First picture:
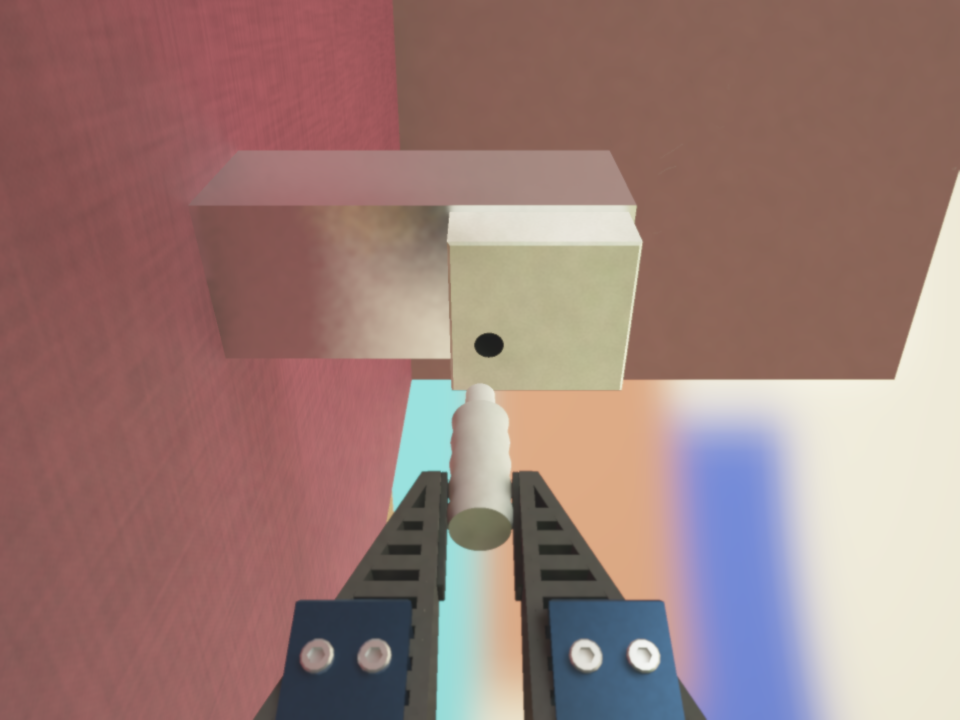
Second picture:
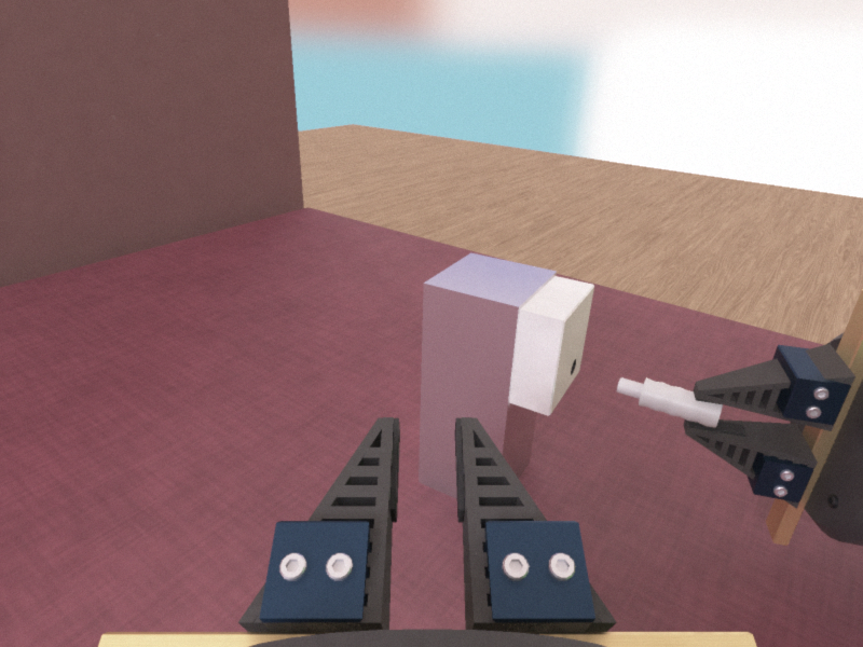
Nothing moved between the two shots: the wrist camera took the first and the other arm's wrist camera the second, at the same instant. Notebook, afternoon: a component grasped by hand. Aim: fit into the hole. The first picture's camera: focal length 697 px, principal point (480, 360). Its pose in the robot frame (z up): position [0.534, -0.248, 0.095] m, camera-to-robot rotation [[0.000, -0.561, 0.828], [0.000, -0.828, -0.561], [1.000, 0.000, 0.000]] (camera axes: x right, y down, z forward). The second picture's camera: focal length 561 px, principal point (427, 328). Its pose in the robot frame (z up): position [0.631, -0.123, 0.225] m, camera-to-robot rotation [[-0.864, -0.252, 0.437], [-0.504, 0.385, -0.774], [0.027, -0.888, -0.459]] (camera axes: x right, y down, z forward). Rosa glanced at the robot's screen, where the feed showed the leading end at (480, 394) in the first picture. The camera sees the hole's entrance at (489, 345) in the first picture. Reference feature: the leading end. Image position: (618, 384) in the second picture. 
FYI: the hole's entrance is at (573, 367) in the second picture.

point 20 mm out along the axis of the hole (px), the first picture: (490, 393)
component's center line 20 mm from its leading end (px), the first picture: (480, 454)
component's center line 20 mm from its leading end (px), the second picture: (667, 399)
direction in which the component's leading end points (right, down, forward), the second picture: [-0.86, -0.25, 0.44]
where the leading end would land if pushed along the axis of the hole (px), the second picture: (572, 371)
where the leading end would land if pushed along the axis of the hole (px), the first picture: (480, 345)
